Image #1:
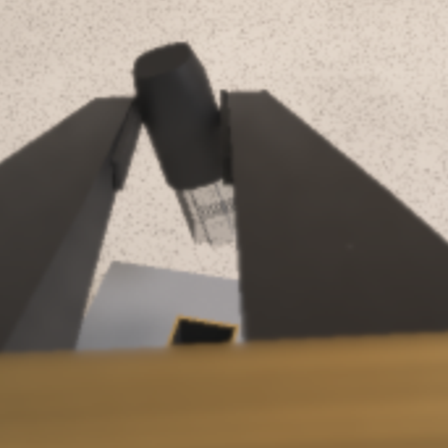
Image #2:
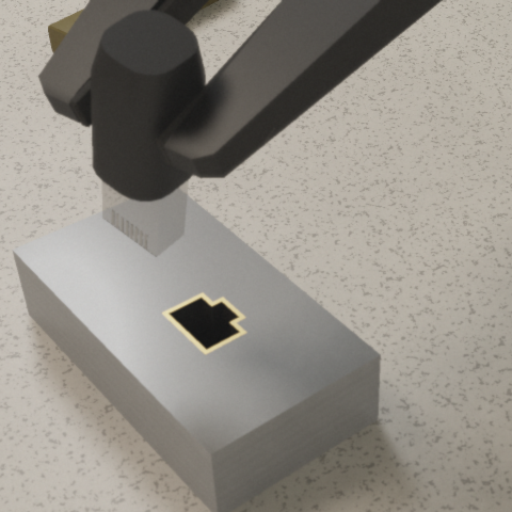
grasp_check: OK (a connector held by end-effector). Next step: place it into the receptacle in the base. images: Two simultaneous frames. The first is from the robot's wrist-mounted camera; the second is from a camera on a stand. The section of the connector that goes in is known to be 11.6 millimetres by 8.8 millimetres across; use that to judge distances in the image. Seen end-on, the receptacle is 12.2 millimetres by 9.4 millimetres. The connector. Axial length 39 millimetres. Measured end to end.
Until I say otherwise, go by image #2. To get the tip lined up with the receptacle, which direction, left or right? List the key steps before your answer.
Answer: Tip at [143, 227], receptacle at [204, 322]
Gap along the axis ≈ 23.2 mm
Pushed straight in, it lands at [158, 330]
Its miss has a component of 45.8 px left
Scale that way ≈ 5.71 px/mm
Offset = 45.8 / 5.71 = 8.0 mm
Final answer: Right
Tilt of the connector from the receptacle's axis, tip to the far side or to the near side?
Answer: Far side
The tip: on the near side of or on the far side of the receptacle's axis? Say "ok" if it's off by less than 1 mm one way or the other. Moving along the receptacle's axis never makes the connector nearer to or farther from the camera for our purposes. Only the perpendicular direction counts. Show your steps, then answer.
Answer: Image #2: tip at [143, 227], receptacle at [204, 322]
Image #1: tip at [222, 227], receptacle at [202, 336]
Let g be the gap along the axis, d the offset away from image #2's camera, and s the offset to the right in image #2
s ≈ -8.0 mm
In image #2 it looks 16.6 mm out along the axis: 0.74 g + 0.67 d + 0.02 s = 16.6
In image #1 it looks 19.7 mm out along the axis: 0.66 g - 0.54 d - 0.52 s = 19.7
Solving: g = 23.1 mm, d = -0.5 mm
Final answer: ok
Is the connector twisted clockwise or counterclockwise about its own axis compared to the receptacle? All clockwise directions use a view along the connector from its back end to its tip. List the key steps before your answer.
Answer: Across its tip, its midline runs from [116, 207] to [170, 246]
Matched to the receptacle, that would run from [124, 203] to [163, 251]
So it's rolled about 15° counterclockwise
Final answer: Counterclockwise
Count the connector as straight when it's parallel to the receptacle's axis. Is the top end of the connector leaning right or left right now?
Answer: Right
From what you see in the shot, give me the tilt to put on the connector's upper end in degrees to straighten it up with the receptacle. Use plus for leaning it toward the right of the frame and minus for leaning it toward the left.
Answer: -7°
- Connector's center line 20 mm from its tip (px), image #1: [193, 145]
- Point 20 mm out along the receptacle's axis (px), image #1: [198, 263]
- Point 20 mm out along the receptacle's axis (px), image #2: [194, 234]
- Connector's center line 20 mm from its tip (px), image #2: [146, 141]
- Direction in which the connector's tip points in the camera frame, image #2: [-0.21, 0.57, 0.80]
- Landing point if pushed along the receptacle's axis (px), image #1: [226, 311]
